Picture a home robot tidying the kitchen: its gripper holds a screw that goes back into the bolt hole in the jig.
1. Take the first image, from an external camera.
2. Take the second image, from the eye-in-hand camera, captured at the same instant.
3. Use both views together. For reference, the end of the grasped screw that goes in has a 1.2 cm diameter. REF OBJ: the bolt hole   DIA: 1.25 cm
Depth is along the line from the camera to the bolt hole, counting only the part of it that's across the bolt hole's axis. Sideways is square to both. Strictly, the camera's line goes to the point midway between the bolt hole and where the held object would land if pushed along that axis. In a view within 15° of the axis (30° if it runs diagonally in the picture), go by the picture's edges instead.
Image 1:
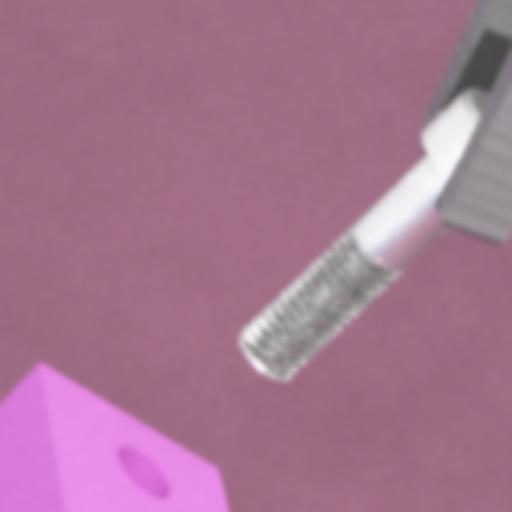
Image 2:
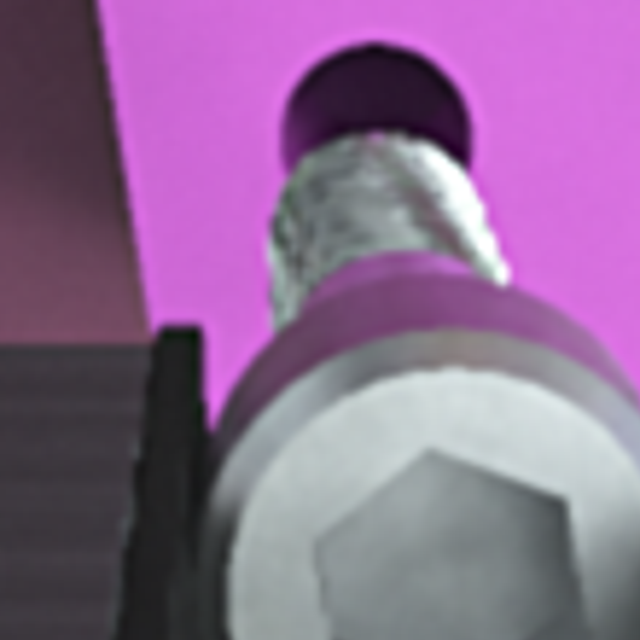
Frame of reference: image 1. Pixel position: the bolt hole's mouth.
(143, 472)
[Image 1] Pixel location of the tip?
(263, 357)
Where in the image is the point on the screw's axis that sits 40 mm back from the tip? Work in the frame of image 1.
(417, 211)
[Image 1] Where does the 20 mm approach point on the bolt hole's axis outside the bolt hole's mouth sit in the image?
(215, 399)
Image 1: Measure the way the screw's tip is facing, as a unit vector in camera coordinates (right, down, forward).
[-0.60, 0.66, 0.45]
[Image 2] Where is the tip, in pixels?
(374, 239)
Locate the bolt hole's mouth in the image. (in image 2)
(376, 139)
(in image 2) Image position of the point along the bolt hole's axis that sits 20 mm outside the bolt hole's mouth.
(371, 204)
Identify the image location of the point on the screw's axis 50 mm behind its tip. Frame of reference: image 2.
(431, 497)
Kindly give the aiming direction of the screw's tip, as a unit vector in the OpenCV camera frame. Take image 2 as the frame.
[-0.02, 0.00, 1.00]
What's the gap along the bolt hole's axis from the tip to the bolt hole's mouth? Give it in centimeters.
3.2 cm
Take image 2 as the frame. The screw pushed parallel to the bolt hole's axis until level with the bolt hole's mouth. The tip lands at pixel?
(381, 128)
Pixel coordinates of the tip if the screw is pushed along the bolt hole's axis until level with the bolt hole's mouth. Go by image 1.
(147, 475)
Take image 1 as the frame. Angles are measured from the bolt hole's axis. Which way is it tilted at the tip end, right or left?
left
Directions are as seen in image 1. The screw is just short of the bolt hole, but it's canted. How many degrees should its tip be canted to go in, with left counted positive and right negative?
-2°
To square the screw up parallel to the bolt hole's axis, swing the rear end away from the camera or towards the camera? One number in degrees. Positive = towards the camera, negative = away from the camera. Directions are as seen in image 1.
-3
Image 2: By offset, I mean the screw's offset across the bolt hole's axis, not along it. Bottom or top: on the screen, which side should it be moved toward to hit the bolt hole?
bottom
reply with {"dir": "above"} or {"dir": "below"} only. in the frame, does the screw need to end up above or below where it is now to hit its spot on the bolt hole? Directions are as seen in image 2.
{"dir": "below"}
